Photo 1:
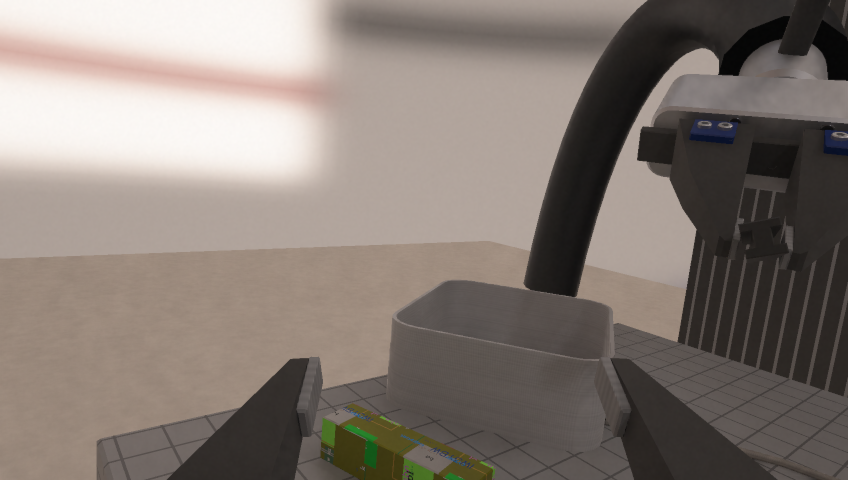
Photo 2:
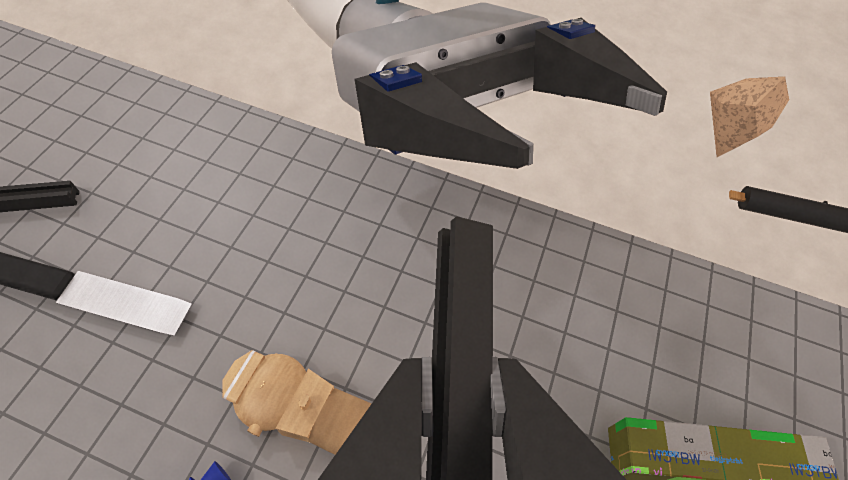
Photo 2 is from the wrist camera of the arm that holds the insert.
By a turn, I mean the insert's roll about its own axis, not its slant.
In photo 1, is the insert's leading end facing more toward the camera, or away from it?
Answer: toward
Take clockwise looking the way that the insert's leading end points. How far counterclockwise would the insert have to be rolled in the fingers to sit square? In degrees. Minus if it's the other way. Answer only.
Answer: 23
